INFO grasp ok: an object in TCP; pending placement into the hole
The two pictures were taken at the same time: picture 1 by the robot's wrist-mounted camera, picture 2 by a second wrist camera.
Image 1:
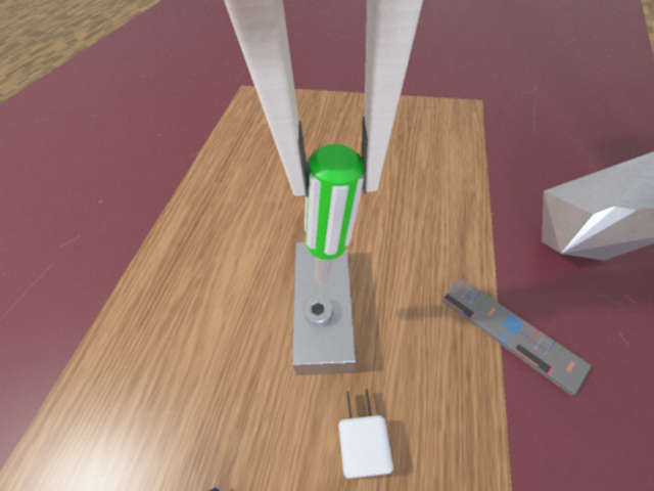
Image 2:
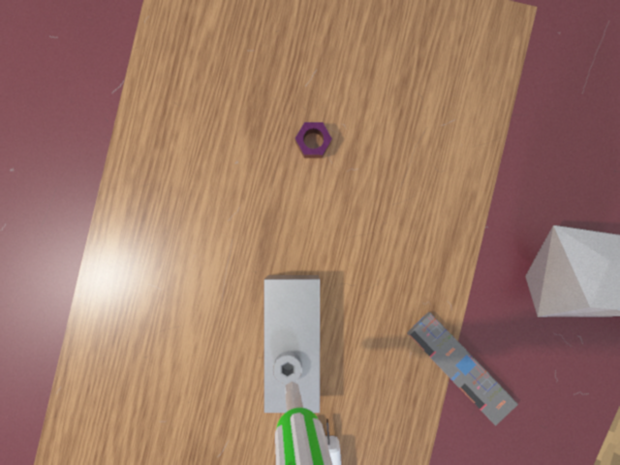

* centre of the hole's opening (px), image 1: [317, 308]
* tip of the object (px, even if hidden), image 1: [321, 280]
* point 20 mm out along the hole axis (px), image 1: [315, 294]
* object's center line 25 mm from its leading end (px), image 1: [324, 259]
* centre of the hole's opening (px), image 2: [287, 370]
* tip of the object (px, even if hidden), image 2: [291, 388]
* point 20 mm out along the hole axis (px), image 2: [285, 382]
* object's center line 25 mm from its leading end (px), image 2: [295, 410]
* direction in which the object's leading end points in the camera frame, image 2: [-0.13, -0.03, 0.99]
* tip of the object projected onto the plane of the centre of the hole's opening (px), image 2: [294, 366]
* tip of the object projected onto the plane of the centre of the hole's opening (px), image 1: [324, 304]

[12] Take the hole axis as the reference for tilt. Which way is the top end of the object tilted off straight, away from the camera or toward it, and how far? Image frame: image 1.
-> Toward the camera, 3 degrees

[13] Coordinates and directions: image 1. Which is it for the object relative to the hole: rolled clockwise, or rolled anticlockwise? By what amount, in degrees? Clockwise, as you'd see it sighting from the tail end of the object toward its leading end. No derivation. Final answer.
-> 0°

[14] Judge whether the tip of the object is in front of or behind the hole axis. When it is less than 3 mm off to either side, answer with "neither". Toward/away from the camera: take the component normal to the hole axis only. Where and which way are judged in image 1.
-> neither

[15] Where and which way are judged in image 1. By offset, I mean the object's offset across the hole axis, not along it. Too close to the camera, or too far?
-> Too far.

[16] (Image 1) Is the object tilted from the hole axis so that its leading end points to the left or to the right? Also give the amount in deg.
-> 7° left

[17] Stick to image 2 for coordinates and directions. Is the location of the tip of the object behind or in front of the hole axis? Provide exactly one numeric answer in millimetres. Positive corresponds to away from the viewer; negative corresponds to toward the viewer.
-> -3.4

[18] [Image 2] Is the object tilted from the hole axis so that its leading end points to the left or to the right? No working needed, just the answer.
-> left

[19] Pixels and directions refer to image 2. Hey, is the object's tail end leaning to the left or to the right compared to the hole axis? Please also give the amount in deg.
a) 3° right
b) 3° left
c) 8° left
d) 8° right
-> d
